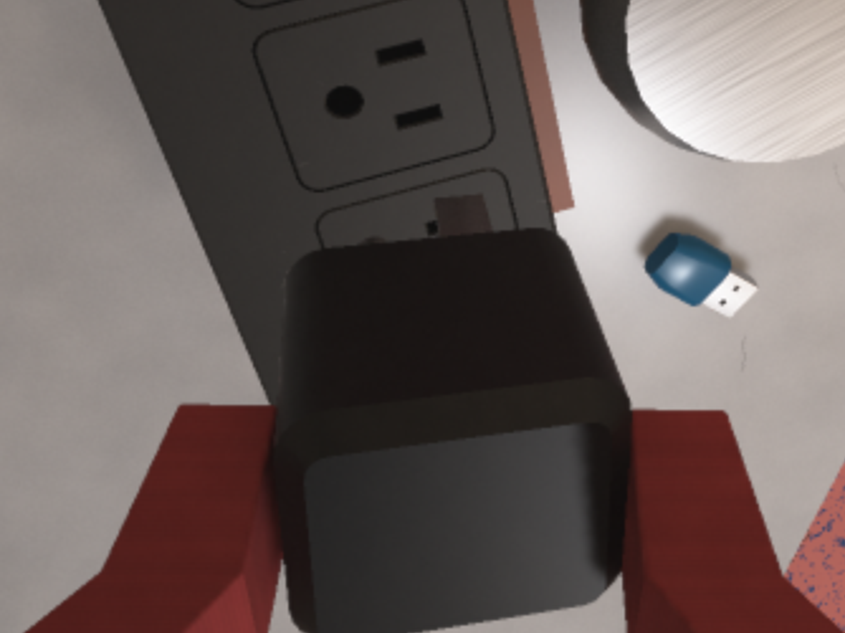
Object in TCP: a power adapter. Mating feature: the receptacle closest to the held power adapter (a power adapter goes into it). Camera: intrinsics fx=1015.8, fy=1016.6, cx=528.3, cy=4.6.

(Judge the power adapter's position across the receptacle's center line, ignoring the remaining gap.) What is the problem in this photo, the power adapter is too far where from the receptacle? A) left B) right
B
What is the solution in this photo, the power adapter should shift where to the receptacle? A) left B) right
A
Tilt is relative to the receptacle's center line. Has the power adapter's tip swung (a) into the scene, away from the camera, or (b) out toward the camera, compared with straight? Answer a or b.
a
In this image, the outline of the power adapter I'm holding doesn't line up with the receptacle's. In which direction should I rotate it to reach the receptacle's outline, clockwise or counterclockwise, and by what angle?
Counterclockwise, 12°.
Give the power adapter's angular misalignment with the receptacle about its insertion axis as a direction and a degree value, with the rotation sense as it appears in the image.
clockwise 12 deg
